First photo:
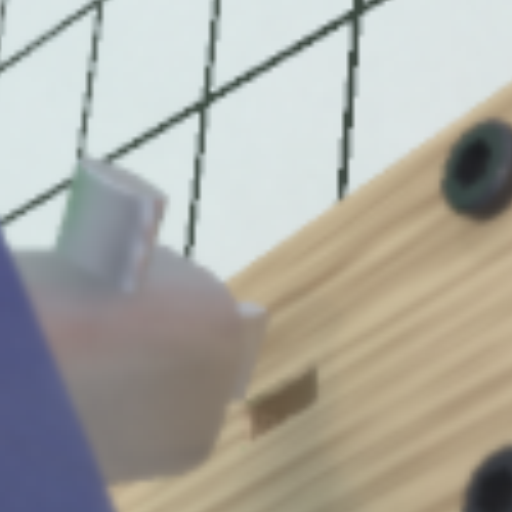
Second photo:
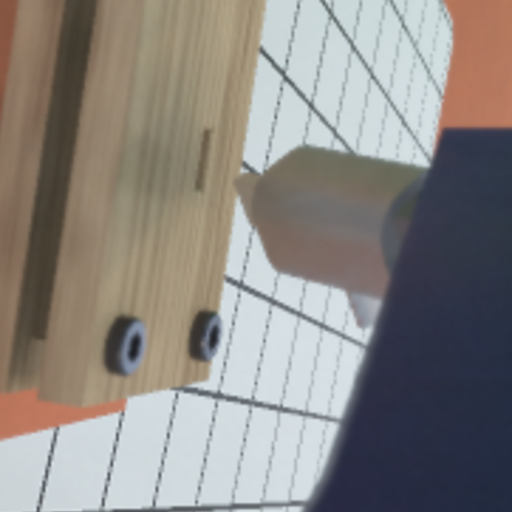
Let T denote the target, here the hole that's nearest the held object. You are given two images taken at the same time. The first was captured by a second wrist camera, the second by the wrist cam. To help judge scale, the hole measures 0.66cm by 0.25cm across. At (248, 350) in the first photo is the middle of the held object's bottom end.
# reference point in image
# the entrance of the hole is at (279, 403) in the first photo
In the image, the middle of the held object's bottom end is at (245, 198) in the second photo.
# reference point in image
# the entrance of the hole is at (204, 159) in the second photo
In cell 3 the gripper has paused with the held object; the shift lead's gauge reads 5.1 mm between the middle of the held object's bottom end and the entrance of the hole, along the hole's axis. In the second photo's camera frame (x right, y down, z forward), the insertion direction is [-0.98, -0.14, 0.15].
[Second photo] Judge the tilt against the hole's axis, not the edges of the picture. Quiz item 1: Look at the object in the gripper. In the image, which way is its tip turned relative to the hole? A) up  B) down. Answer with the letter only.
A
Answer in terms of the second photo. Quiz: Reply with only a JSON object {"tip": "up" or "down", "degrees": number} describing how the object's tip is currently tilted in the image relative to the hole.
{"tip": "up", "degrees": 3}
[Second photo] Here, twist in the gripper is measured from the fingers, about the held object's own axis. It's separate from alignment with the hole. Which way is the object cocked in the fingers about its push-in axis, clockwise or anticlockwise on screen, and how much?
anticlockwise, 12°
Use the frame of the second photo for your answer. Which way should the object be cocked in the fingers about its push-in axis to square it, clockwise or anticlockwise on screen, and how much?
clockwise, 12°
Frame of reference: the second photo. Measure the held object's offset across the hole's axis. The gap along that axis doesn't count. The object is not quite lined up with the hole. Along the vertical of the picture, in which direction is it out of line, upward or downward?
Downward
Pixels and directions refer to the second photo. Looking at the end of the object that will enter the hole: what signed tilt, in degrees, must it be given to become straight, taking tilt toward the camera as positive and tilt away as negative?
26°
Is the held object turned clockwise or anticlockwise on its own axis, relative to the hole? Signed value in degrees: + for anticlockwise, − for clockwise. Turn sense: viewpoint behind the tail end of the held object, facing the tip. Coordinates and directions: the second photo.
+41
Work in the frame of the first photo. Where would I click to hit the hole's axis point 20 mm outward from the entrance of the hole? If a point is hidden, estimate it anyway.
(5, 295)
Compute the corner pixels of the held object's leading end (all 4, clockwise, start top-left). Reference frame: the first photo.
(252, 300), (273, 312), (244, 400), (224, 387)
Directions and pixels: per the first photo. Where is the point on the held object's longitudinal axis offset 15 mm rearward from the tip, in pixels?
(66, 367)
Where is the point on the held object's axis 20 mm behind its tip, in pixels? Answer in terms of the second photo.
(389, 231)
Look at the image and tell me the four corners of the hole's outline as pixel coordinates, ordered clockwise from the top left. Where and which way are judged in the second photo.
(205, 127), (213, 130), (204, 190), (195, 188)
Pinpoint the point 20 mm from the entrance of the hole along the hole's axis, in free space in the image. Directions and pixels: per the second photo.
(386, 185)
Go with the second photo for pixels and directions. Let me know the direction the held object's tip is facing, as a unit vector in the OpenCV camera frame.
[-0.80, -0.18, 0.57]
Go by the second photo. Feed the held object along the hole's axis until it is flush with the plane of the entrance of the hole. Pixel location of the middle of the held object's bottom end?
(200, 191)
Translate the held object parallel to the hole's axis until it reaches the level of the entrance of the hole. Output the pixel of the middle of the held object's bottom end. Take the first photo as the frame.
(316, 377)
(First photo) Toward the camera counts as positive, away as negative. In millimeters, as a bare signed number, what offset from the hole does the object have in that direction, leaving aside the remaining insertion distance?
2.6
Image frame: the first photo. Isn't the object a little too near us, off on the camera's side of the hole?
Yes
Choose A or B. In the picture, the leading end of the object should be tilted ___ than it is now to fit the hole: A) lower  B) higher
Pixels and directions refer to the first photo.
A
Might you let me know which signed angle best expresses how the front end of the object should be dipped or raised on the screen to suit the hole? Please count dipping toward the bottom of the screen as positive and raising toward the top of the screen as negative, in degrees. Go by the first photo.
+18°
